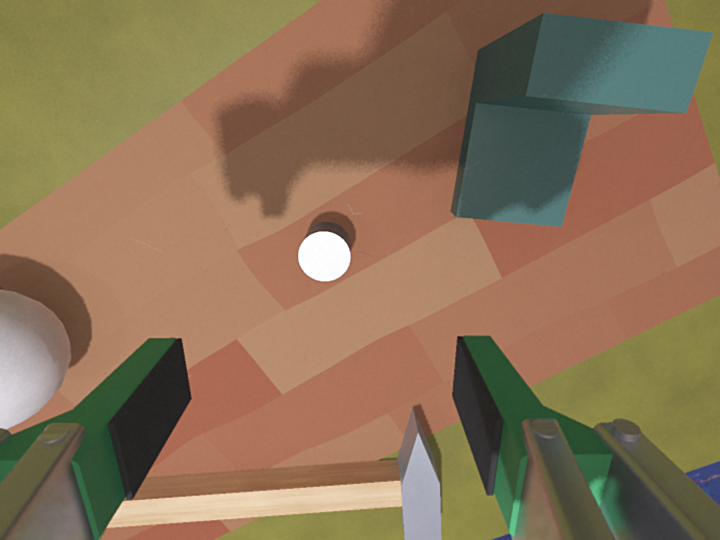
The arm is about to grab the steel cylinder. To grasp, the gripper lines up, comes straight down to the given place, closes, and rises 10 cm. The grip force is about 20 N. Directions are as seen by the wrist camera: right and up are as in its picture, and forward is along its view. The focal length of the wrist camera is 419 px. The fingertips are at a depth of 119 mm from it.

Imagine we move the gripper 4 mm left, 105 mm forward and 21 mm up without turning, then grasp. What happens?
A finger catches its edge, and pushes it aside.

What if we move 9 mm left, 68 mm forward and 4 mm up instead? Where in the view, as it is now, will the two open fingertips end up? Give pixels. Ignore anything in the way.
[230, 322] and [399, 321]

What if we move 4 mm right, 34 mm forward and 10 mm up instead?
[237, 321] and [445, 319]

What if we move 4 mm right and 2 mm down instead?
[200, 375] and [467, 373]

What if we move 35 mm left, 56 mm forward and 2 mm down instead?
[160, 341] and [342, 340]
